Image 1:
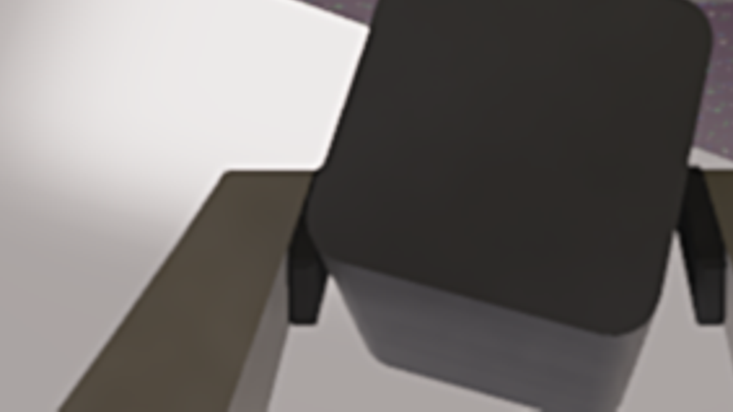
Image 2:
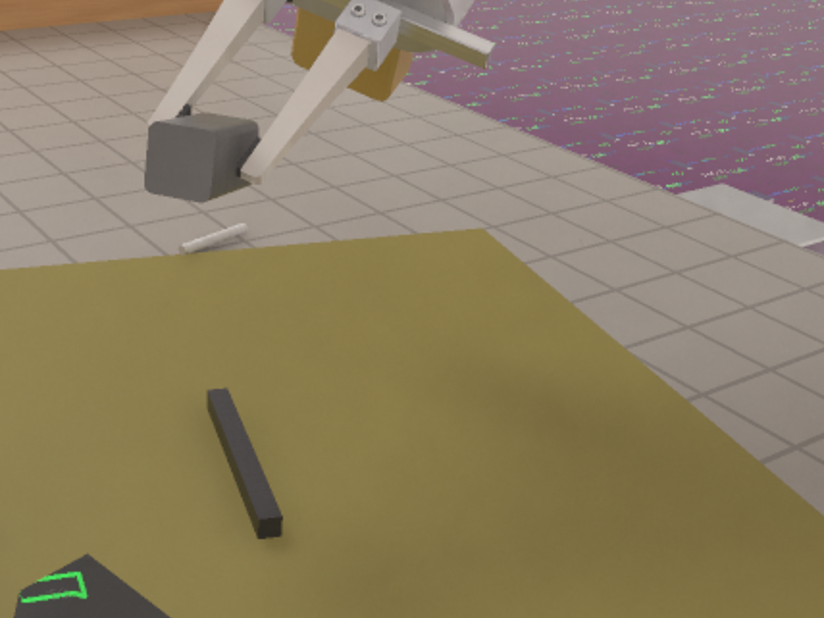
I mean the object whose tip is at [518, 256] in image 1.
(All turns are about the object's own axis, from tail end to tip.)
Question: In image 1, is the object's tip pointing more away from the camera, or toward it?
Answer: away
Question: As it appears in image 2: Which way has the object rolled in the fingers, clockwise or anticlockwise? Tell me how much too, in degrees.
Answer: anticlockwise, 15 deg
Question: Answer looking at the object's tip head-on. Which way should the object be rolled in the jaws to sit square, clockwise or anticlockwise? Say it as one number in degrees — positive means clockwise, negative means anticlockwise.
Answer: 15
